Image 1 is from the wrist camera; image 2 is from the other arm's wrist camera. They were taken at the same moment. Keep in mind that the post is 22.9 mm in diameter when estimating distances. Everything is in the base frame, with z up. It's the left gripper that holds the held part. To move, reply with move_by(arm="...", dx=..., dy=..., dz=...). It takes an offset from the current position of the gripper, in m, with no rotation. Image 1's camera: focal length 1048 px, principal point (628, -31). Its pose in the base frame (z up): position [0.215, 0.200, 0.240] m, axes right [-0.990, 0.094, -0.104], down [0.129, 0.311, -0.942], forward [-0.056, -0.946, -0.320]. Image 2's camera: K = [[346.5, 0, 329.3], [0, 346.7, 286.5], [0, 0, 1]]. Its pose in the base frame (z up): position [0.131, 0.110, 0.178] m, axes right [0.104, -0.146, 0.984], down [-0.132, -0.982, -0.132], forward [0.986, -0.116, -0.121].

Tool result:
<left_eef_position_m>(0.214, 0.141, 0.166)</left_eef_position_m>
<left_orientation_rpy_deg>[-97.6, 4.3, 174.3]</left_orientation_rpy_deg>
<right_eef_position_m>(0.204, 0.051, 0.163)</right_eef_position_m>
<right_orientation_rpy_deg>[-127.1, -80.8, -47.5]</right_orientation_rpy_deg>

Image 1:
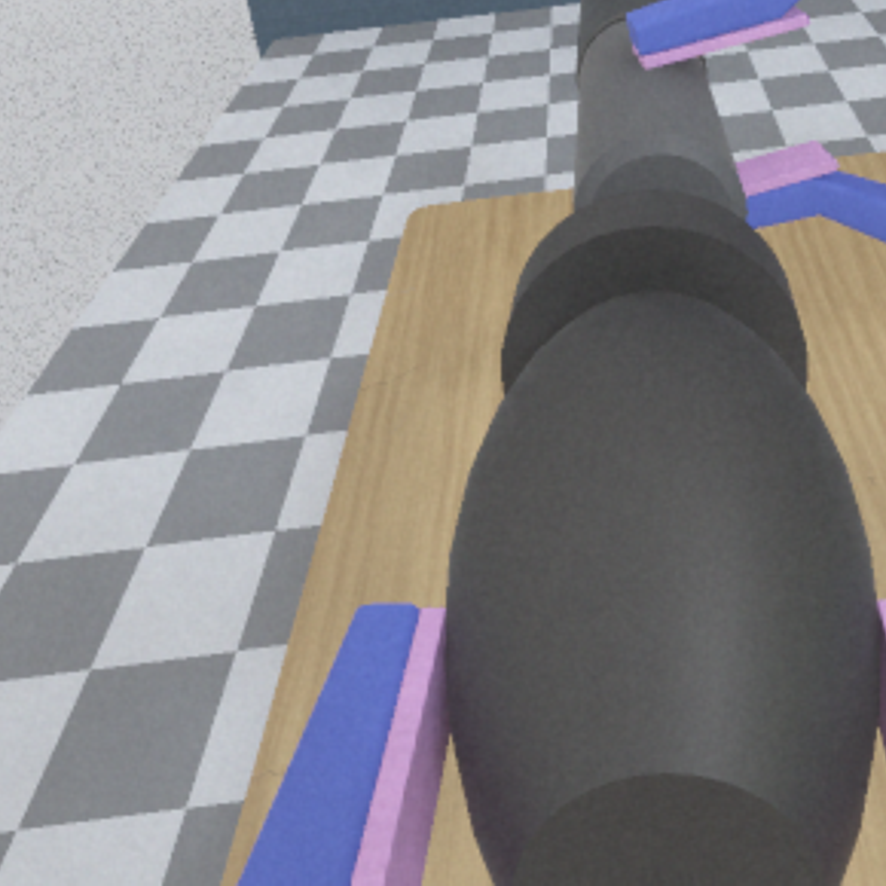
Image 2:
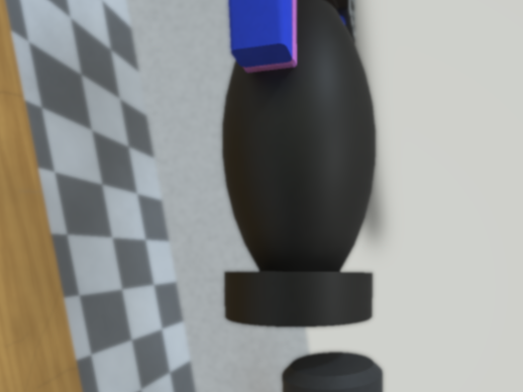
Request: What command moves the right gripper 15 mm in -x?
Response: move_by(arm="right", dx=-0.015, dy=0.000, dz=0.000)
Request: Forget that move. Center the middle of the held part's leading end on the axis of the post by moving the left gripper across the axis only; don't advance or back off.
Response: move_by(arm="left", dx=-0.002, dy=-0.001, dz=0.007)
